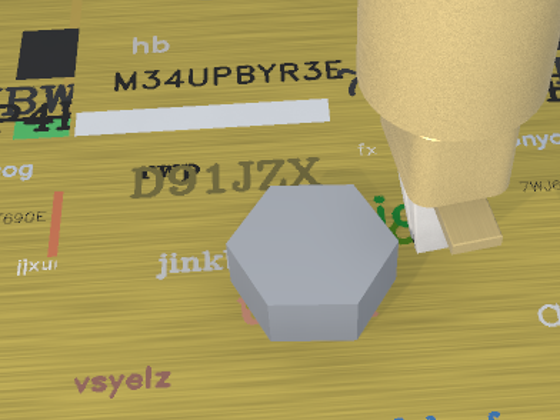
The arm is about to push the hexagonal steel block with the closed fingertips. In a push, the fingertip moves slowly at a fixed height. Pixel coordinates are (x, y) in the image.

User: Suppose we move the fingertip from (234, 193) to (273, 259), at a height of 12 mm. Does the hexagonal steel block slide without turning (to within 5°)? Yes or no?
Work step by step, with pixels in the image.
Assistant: In the image, it goes mostly down.
The center of mass is at (312, 261).
The push's line passes left of the center of mass.
Pushing down, left of the center of mass, turns it counterclockwise.
Answer: No
